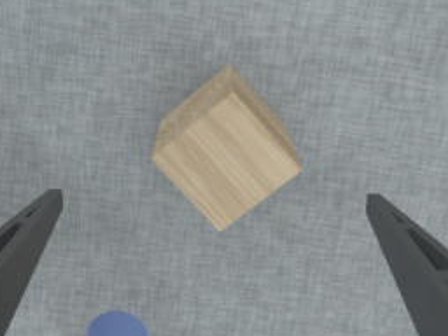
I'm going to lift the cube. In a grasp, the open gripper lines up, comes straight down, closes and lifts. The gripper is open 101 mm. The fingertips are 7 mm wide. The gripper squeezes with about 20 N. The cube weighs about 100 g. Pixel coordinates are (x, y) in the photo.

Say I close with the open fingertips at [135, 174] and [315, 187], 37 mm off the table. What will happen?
It slips out as the fingers close.
